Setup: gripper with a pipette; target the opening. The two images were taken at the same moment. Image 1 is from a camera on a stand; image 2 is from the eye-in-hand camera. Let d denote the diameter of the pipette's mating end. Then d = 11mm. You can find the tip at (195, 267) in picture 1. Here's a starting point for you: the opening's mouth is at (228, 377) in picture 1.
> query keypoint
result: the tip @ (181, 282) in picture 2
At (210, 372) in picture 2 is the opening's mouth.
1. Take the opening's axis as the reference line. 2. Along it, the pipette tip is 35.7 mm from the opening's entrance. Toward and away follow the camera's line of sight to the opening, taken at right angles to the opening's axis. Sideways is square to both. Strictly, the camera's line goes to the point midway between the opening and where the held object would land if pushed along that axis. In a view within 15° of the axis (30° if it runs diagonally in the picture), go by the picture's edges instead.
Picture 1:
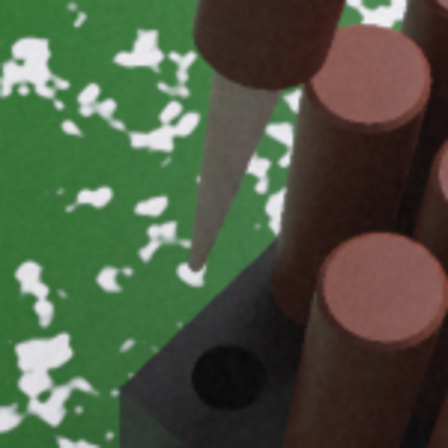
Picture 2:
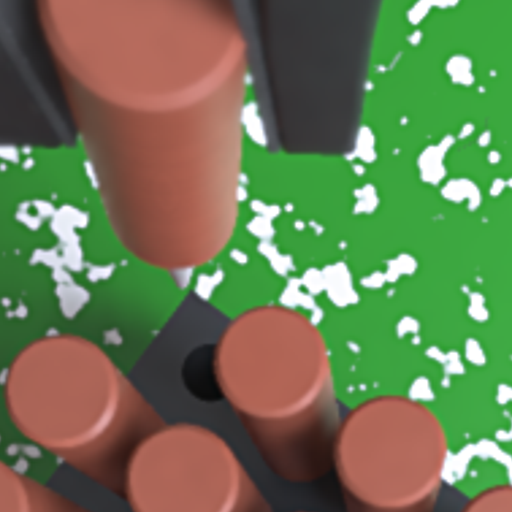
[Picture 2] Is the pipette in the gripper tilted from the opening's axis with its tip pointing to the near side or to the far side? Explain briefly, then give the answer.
If it were straight, the pipette would be seen about 21° from end-on
It's seen about 12° from end-on
Its back end leans 21 - 12 = 9° to the near side, so its tip points to the far side
=> far side

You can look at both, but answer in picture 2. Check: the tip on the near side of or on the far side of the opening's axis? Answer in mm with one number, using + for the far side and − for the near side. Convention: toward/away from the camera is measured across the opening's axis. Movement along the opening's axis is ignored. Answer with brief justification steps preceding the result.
Picture 2: tip at (181, 282), opening at (210, 372)
Picture 1: tip at (195, 267), opening at (228, 377)
Let g be the gap along the axis, d the offset away from picture 2's camera, and s the offset to the right in picture 2
s ≈ 3.8 mm
In picture 2 it looks 16.3 mm out along the axis: 0.3 g + 0.95 d - 0.02 s = 16.3
In picture 1 it looks 16.0 mm out along the axis: 0.44 g - 0.44 d + 0.78 s = 16.0
Solving: g = 35.6 mm, d = 6.0 mm
=> 6.0

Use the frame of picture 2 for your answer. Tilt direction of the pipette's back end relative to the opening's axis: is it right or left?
right
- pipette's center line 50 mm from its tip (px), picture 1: (261, 34)
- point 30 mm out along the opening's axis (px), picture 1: (239, 292)
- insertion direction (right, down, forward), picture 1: [0.01, 0.31, 0.95]
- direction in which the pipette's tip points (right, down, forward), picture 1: [-0.12, 0.43, 0.89]
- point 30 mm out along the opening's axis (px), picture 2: (185, 330)
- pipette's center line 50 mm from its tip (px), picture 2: (171, 202)
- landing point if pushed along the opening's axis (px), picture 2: (212, 339)
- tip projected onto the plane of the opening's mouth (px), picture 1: (187, 371)

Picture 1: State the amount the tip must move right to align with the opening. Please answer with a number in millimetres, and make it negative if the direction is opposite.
7.1

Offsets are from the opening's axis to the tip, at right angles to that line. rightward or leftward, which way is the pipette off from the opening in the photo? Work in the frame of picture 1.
leftward
